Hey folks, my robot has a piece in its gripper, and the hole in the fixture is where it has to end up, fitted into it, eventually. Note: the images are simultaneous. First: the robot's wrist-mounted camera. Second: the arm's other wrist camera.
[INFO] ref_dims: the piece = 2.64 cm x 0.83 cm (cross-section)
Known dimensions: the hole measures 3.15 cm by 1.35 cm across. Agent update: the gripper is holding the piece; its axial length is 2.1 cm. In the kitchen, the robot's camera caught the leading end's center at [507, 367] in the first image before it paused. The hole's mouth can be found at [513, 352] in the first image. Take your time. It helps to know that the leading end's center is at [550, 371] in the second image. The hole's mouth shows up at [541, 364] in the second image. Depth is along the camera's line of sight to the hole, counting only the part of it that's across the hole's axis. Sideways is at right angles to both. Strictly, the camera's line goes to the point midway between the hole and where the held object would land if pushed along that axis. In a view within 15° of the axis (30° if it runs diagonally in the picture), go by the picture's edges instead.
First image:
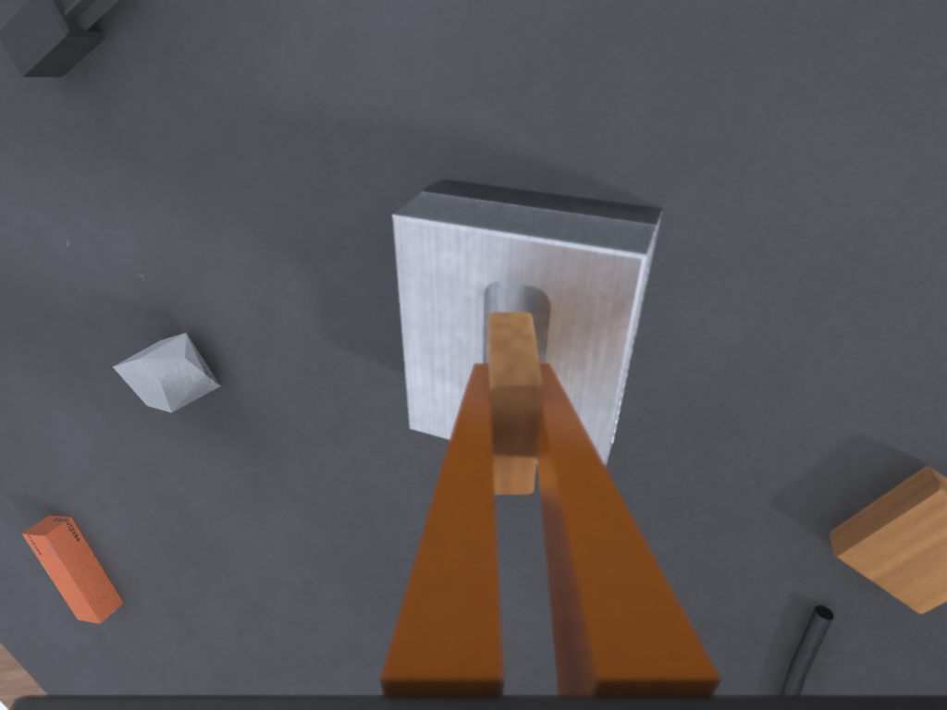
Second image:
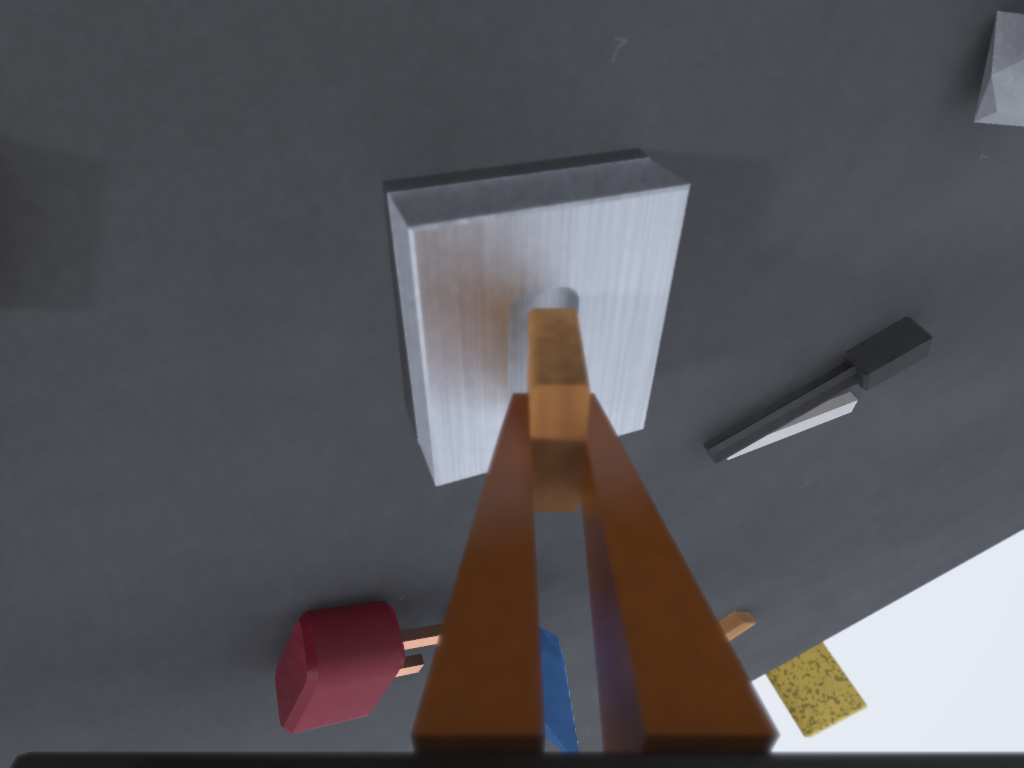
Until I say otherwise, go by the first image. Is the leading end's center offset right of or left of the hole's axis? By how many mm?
Right, 0.5 mm
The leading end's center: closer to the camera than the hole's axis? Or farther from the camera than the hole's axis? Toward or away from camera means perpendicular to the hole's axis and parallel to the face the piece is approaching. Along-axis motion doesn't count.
Farther
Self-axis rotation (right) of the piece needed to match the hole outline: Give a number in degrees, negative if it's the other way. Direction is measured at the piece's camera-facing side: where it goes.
0
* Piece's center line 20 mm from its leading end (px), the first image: [513, 439]
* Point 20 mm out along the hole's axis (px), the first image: [479, 412]
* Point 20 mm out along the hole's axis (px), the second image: [590, 434]
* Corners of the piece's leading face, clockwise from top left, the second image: [528, 307], [578, 307], [569, 427], [526, 427]
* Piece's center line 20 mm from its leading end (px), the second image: [556, 448]
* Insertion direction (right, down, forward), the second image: [-0.36, -0.59, 0.72]
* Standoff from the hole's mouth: 4.0 mm
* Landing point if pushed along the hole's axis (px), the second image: [541, 359]
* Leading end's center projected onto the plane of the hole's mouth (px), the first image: [513, 356]
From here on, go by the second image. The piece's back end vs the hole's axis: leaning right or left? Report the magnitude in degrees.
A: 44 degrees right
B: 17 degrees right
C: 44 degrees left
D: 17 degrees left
D
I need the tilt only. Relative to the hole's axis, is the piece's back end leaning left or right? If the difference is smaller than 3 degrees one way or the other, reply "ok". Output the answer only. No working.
Left
